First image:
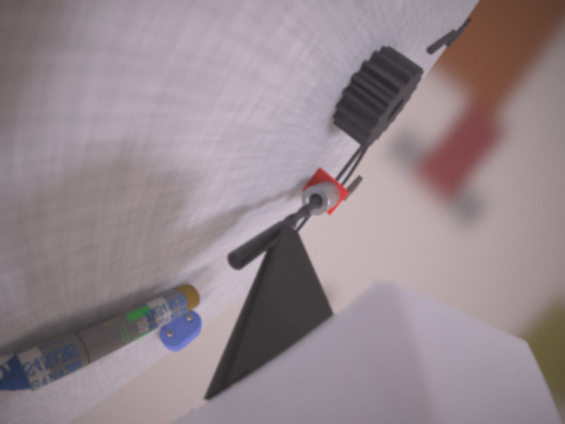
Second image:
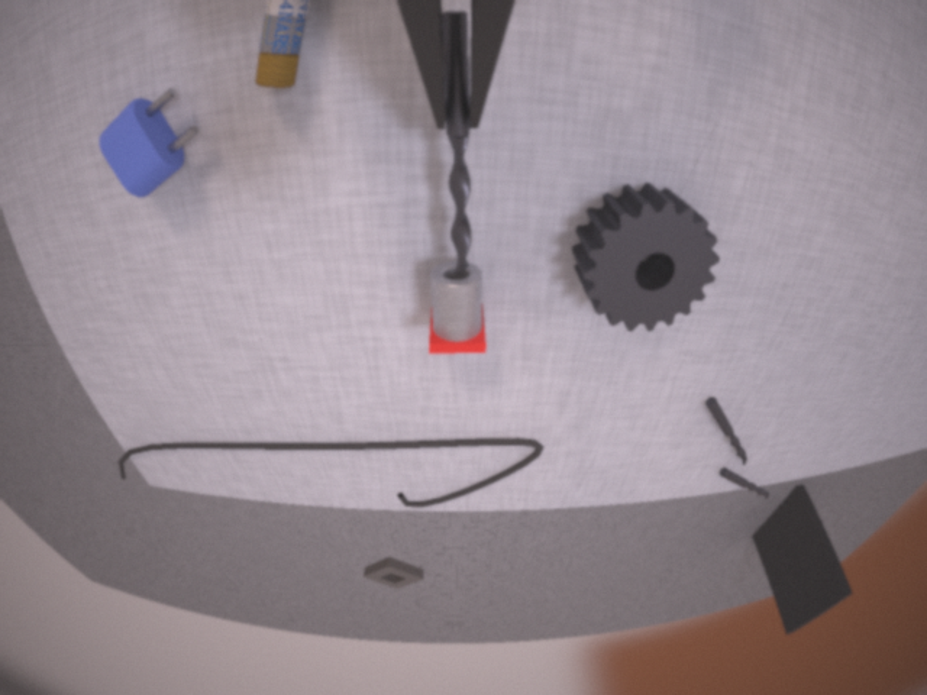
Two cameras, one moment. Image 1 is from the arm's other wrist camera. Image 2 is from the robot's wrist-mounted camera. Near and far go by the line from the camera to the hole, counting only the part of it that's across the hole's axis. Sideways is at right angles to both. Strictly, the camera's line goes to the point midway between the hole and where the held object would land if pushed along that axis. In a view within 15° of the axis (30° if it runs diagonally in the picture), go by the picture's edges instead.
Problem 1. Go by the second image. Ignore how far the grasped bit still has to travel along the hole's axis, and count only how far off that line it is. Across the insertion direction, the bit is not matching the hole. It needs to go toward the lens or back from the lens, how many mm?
Back from the lens, 3.1 mm.
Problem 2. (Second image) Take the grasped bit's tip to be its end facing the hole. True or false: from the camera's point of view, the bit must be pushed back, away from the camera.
True
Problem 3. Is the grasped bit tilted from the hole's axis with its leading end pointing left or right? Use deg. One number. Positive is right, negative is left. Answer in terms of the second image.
1
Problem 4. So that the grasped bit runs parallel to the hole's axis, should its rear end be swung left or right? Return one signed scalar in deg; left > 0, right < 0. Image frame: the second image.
-1
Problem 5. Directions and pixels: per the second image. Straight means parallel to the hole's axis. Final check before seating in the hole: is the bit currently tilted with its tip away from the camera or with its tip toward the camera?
It is tilted with its tip 2° away from the camera.
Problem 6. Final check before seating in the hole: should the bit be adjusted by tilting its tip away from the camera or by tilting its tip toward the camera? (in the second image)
It should be adjusted by tilting its tip 2° toward the camera.
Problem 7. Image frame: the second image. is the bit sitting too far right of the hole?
yes
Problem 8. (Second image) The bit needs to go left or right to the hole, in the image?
Left
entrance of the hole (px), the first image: (314, 201)
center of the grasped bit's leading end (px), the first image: (318, 202)
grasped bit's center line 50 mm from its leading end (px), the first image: (285, 226)
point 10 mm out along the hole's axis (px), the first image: (309, 204)
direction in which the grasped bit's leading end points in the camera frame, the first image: [0.45, -0.26, 0.85]
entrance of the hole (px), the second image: (456, 272)
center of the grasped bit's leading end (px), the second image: (461, 268)
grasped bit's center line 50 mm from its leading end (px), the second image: (458, 139)
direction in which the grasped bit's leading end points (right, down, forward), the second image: [0.02, 0.76, 0.65]
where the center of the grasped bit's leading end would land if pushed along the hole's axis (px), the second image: (461, 276)
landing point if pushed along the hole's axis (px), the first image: (320, 201)
